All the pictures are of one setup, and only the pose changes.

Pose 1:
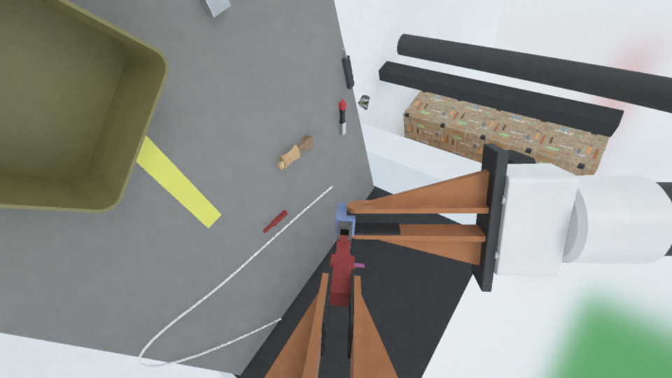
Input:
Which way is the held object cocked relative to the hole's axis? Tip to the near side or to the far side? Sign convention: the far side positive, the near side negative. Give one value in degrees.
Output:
0
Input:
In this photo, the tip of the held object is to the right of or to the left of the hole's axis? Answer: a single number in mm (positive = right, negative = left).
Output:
0
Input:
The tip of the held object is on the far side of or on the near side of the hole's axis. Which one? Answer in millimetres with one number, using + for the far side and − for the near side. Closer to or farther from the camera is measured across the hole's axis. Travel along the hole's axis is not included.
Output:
0
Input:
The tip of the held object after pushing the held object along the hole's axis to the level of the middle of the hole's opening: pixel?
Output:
[344, 233]

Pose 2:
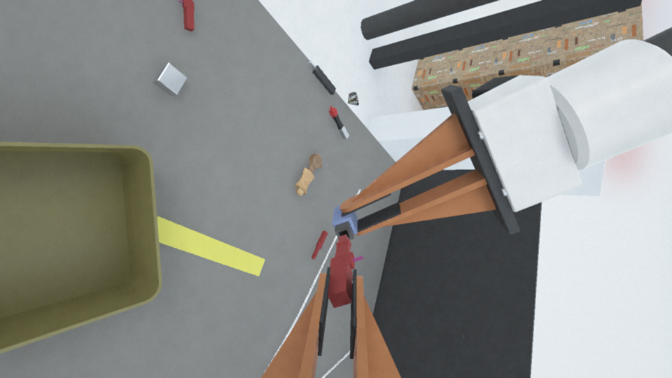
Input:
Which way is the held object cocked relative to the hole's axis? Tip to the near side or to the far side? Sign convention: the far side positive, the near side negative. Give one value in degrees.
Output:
0
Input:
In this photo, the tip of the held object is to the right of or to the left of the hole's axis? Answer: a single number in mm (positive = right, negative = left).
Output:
0
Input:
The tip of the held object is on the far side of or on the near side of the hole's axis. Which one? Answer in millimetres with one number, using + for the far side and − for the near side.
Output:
0
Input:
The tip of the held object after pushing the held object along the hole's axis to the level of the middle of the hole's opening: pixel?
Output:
[344, 235]

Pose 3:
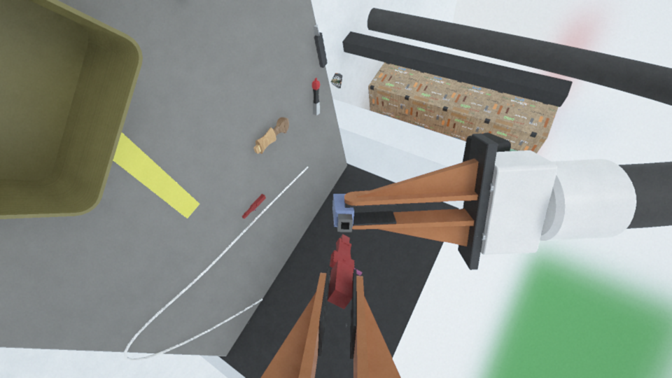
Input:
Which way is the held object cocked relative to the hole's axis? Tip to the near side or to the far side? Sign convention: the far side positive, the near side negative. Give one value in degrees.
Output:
6
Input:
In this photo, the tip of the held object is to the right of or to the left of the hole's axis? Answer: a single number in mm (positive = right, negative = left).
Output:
-2
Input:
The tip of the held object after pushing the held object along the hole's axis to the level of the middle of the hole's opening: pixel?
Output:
[342, 226]

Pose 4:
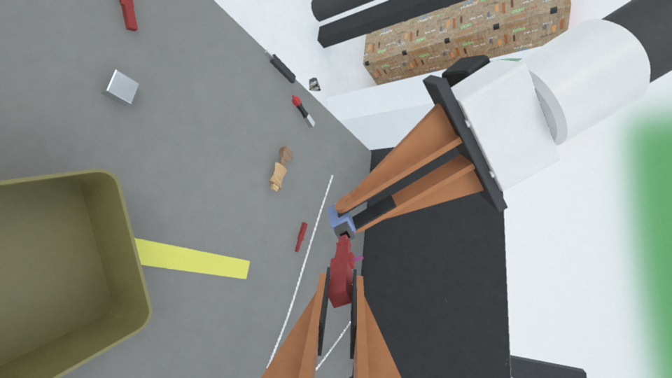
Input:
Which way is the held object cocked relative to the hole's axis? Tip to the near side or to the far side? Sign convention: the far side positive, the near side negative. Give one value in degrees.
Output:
5
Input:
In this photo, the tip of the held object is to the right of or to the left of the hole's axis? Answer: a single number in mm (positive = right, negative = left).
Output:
-1
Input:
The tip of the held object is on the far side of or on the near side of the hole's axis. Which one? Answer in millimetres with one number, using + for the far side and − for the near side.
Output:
-1
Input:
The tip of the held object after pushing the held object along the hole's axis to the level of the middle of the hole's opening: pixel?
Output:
[343, 234]

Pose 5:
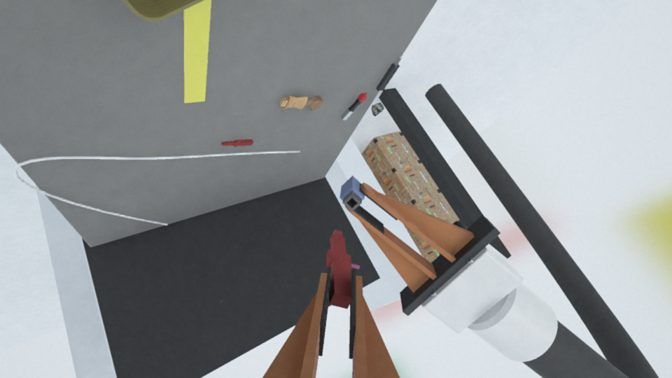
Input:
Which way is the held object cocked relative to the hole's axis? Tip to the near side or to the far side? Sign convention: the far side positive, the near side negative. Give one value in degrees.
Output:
-4
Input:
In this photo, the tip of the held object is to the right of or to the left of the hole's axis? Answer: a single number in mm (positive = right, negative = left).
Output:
-7
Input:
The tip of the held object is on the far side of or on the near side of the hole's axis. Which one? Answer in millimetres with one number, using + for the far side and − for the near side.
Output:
8
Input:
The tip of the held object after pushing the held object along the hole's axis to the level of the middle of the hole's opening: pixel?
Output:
[339, 213]

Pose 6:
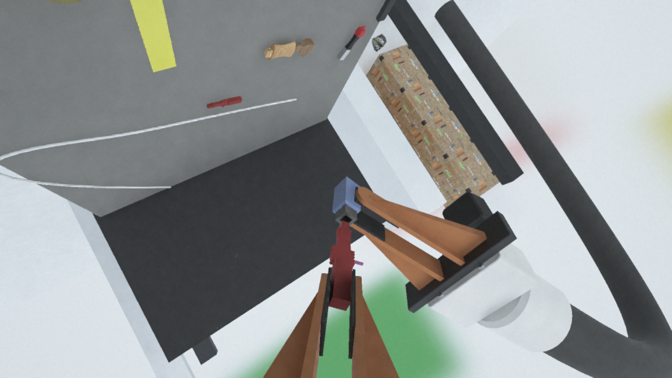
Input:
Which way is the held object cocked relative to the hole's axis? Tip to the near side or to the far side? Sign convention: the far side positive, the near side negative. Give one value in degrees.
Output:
1
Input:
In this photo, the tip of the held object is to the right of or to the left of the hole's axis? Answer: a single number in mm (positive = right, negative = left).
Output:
-1
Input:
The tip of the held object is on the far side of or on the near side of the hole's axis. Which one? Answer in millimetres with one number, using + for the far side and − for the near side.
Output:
1
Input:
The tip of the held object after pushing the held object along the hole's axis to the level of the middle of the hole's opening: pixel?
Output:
[344, 221]
